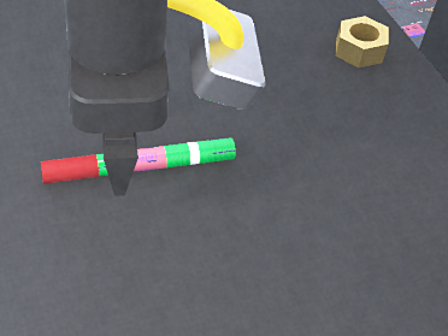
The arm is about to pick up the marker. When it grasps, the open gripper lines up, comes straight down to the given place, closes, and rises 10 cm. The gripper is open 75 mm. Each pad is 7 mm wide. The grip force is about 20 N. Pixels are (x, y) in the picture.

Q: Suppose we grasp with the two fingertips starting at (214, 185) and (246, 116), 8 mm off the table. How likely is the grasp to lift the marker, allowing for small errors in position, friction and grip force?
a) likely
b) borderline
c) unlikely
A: c
